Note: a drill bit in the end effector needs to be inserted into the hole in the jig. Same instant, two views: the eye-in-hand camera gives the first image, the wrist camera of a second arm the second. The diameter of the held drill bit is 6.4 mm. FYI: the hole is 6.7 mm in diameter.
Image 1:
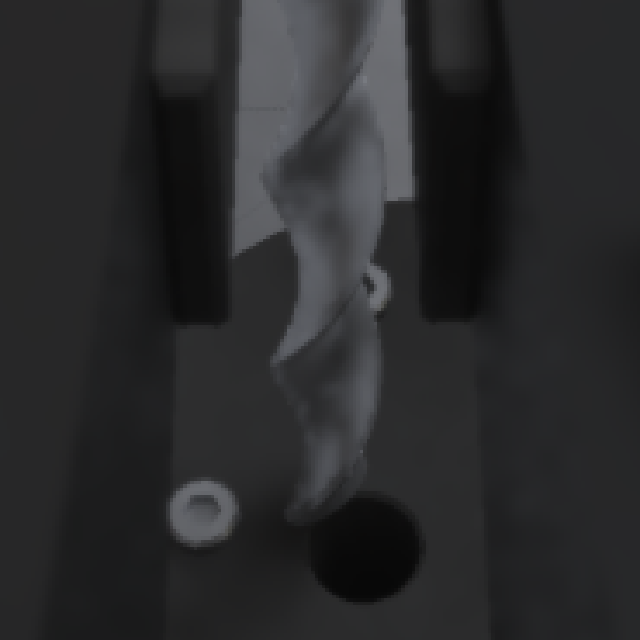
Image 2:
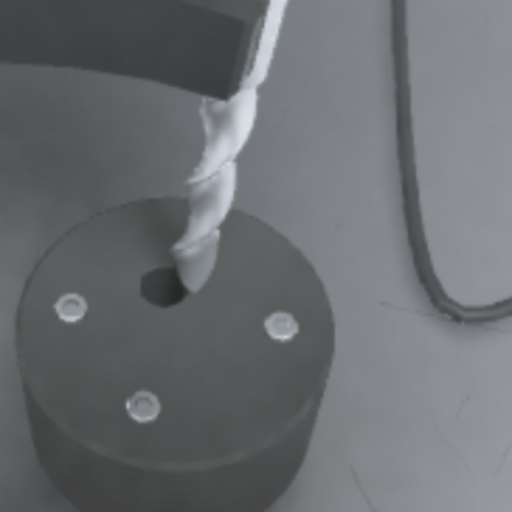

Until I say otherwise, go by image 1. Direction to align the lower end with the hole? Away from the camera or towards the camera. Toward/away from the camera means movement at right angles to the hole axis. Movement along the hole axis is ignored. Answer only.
Towards
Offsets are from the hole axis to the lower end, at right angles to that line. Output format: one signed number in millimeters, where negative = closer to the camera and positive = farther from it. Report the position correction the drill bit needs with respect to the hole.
-3
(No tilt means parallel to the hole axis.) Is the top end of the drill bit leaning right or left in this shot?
Right.
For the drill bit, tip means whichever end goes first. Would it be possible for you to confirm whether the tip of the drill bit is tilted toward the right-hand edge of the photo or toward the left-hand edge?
It is tilted toward the left-hand edge.
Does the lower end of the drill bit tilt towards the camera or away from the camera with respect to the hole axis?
Towards
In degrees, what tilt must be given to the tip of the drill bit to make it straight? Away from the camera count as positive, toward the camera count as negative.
+6°
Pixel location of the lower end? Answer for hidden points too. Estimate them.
(326, 489)
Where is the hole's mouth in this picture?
(363, 547)
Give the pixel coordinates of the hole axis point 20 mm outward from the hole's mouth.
(352, 377)
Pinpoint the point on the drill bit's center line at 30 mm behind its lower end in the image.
(323, 152)
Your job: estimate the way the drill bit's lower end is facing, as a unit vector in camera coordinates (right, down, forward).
[-0.01, 0.74, 0.67]
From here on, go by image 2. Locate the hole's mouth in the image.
(164, 285)
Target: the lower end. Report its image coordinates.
(188, 273)
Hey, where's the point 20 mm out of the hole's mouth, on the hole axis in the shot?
(166, 199)
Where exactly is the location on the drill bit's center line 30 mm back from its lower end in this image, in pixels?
(217, 149)
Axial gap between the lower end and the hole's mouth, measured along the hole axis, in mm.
2 mm
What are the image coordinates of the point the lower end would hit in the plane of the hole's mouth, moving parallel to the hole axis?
(188, 280)
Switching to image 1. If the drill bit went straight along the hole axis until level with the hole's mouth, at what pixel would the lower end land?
(328, 505)
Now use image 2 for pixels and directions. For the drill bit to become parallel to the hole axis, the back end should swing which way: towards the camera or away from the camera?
Away
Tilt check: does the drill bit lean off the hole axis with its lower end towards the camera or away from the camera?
Away
